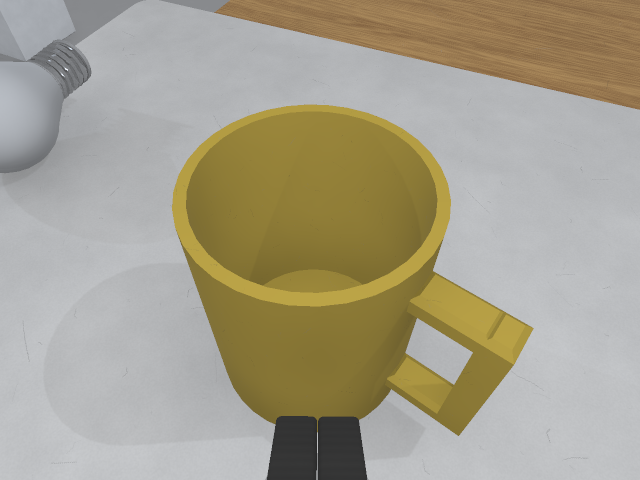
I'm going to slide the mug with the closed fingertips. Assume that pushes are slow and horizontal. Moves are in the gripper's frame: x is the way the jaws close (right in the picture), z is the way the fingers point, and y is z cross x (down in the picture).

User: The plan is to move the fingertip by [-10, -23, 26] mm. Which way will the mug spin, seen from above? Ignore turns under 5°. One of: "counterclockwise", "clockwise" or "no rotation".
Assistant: clockwise

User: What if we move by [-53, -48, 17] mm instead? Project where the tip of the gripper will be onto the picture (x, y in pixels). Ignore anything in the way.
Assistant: [120, 231]

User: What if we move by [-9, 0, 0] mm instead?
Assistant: [282, 433]

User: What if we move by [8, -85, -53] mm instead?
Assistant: [395, 12]

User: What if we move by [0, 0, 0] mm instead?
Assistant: [318, 433]

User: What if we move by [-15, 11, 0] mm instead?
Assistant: [258, 471]
